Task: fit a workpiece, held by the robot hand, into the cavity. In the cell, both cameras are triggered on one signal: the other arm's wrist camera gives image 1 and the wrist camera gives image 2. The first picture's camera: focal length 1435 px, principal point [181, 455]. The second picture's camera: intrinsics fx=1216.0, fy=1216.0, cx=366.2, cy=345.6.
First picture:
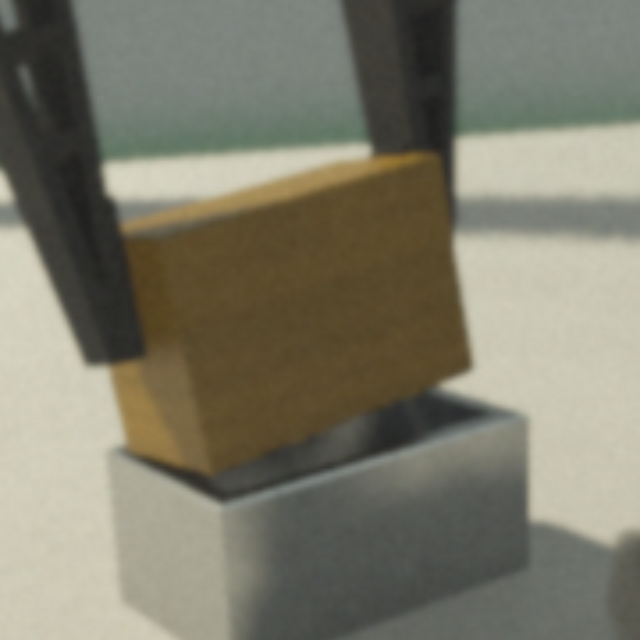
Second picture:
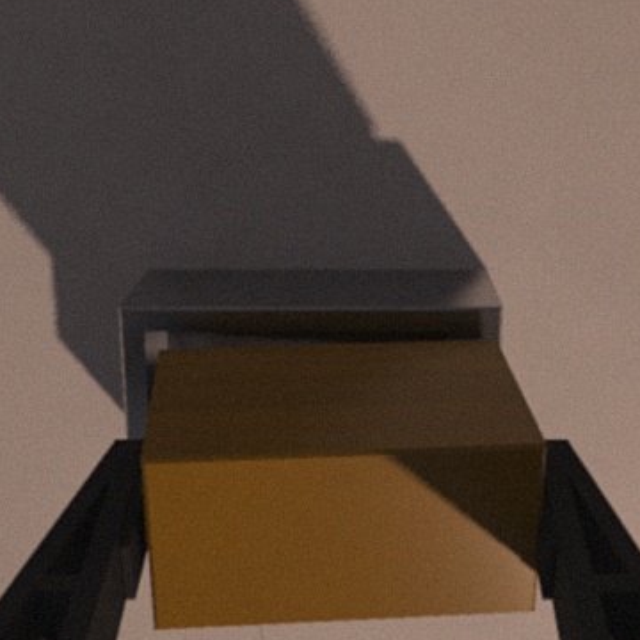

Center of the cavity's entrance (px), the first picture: [317, 431]
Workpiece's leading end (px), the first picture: [302, 412]
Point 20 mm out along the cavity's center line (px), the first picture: [310, 293]
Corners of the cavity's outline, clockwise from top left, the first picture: [137, 448], [390, 379], [494, 413], [228, 493]
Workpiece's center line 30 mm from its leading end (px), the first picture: [259, 201]
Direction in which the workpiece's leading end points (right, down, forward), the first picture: [0.22, 0.94, 0.27]
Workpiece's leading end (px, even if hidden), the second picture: [330, 418]
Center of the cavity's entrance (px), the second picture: [312, 412]
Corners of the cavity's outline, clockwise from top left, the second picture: [144, 331], [477, 331], [473, 490], [152, 490]
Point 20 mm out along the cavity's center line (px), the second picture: [305, 465]
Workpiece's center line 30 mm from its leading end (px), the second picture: [346, 536]
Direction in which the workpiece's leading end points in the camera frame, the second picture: [-0.09, -0.39, 0.92]
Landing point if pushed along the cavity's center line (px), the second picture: [330, 410]
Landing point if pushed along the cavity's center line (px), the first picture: [303, 435]
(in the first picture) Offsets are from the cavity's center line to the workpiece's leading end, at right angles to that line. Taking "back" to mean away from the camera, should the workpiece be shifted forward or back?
back
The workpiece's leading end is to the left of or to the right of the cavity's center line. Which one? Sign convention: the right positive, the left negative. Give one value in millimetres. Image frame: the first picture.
-2.0
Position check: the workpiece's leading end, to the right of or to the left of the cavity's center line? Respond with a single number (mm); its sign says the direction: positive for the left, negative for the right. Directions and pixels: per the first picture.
2.0
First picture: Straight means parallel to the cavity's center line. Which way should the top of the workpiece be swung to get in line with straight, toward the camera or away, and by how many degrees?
Toward the camera, 3°
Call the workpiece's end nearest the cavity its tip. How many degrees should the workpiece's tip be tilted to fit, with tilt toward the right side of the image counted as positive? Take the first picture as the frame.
-8°
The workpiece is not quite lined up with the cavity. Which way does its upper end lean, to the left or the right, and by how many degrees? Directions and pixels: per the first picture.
To the left, 8°
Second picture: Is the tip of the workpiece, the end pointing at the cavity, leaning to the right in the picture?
No
